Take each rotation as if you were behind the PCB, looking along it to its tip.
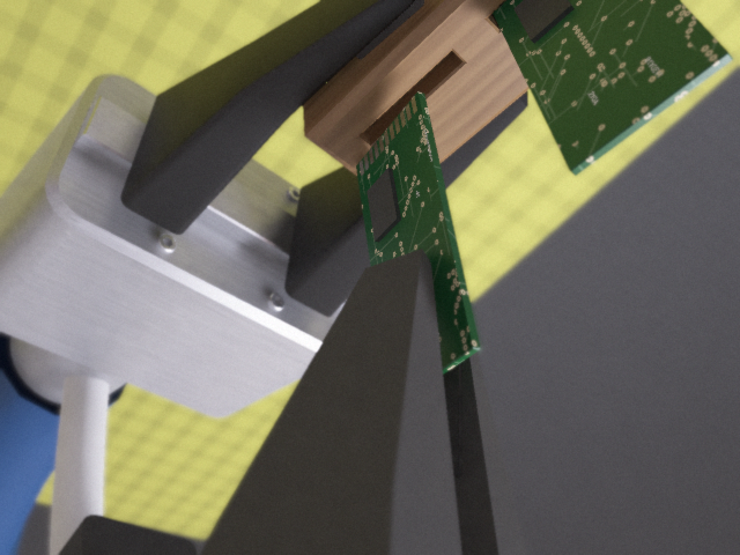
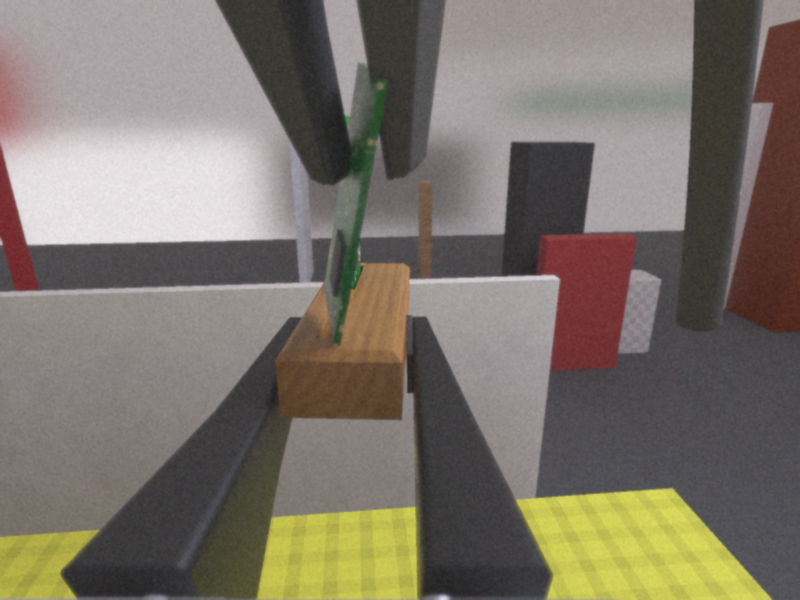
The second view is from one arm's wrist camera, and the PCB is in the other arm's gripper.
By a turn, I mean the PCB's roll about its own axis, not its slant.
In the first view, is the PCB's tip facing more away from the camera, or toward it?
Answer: Away
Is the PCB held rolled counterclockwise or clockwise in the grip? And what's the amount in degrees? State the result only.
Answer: Counterclockwise, 31°
